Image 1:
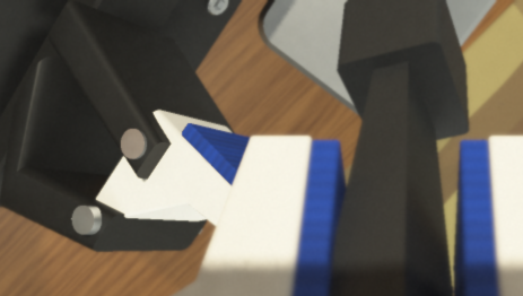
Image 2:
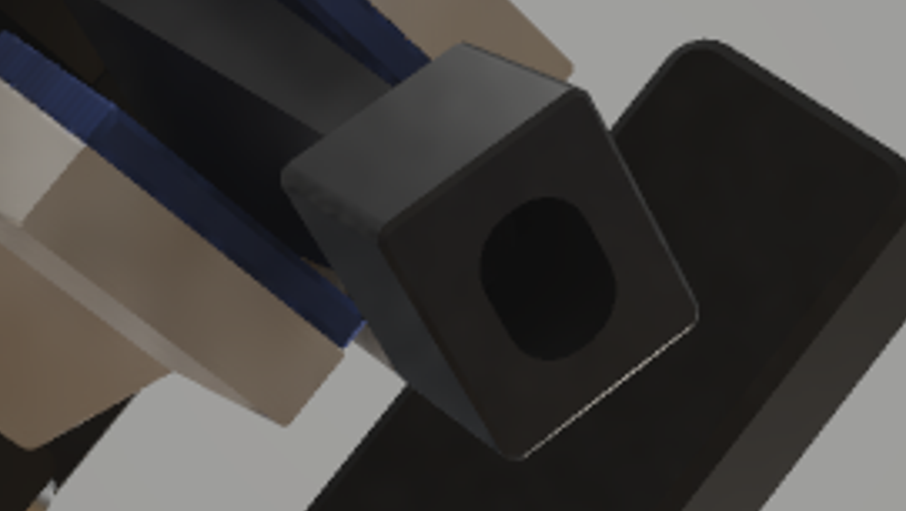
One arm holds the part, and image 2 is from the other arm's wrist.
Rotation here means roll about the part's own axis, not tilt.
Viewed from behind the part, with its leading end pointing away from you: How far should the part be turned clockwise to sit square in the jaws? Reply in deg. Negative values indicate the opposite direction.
17

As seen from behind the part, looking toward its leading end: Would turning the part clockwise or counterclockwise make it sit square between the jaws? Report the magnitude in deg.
Clockwise, 17°

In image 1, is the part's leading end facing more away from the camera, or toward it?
Away
